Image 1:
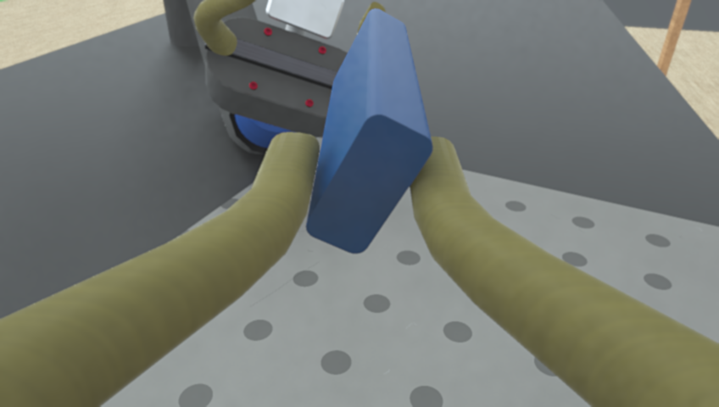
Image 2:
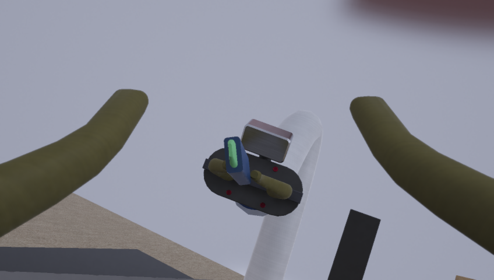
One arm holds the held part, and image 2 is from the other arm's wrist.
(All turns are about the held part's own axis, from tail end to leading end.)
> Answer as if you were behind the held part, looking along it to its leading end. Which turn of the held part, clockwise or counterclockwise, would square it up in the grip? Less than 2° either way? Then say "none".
Counterclockwise

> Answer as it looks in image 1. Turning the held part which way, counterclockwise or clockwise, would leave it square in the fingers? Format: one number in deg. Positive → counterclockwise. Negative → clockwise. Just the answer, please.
26
